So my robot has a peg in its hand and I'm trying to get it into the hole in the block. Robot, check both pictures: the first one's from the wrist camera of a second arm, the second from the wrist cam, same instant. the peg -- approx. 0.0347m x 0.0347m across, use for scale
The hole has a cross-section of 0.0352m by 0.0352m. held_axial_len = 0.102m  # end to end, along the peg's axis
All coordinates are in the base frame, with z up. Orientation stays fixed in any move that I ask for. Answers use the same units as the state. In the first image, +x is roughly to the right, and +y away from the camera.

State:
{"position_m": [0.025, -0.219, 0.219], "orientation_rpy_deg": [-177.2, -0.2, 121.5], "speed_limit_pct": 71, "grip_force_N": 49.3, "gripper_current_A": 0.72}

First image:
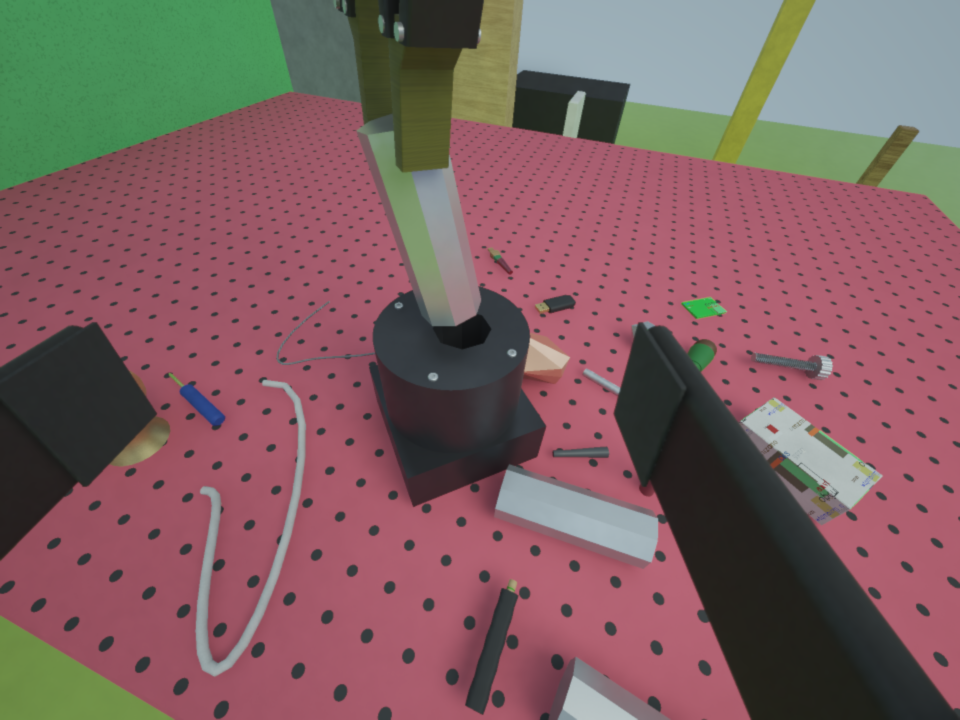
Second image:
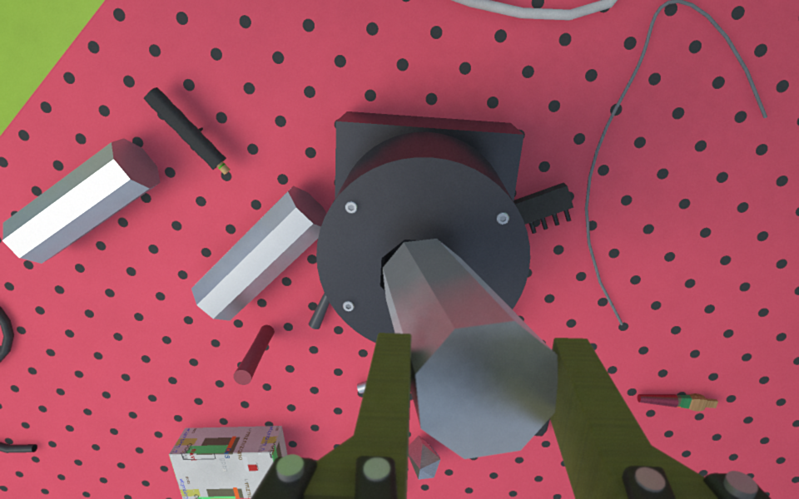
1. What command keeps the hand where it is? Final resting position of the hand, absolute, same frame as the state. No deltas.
[0.025, -0.219, 0.219]

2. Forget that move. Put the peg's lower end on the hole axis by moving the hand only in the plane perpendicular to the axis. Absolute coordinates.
[0.032, -0.218, 0.219]
